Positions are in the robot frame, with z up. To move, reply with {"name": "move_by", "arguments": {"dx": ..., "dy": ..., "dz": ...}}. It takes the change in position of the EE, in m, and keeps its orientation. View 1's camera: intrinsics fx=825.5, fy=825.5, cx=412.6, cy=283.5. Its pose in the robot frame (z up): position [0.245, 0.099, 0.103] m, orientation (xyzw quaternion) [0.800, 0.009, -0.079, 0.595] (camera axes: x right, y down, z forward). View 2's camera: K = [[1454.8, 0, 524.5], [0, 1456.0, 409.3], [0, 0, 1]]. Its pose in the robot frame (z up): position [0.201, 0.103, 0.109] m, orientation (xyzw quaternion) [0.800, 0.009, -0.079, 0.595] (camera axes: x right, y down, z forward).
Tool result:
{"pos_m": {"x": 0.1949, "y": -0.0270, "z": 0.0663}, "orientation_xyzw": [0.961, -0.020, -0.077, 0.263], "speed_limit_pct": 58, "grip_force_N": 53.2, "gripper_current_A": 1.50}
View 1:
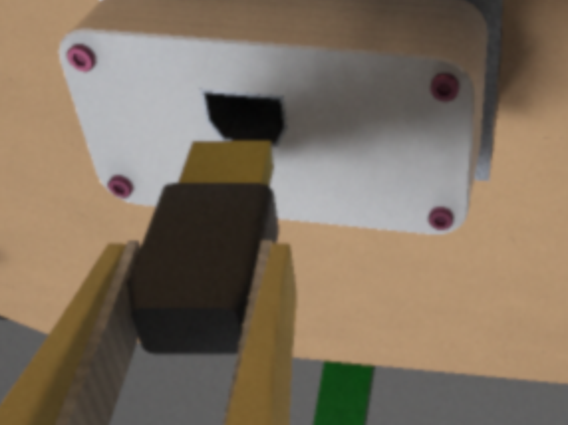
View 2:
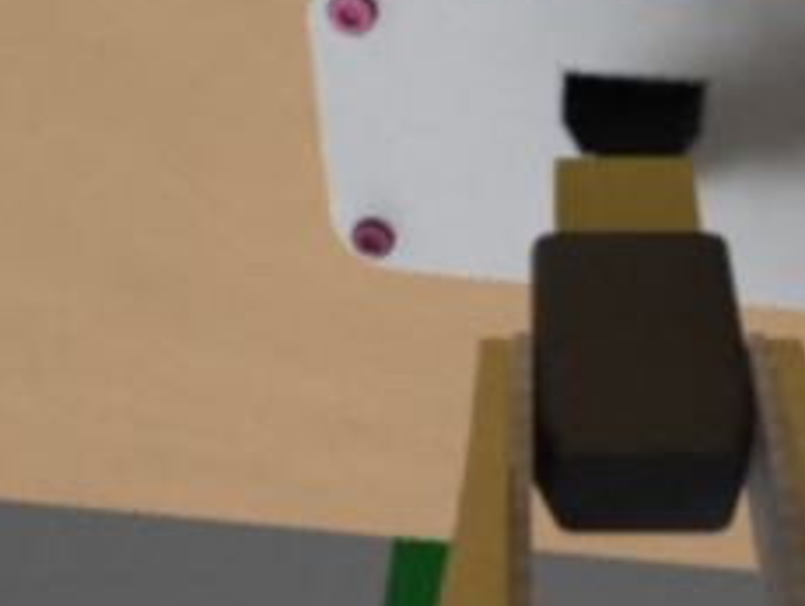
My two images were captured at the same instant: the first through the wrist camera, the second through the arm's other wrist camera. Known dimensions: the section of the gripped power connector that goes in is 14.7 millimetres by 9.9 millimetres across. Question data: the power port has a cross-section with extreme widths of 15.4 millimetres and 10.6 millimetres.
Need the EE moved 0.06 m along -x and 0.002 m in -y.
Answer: {"name": "move_by", "arguments": {"dx": -0.0600, "dy": -0.0020, "dz": 0.0000}}
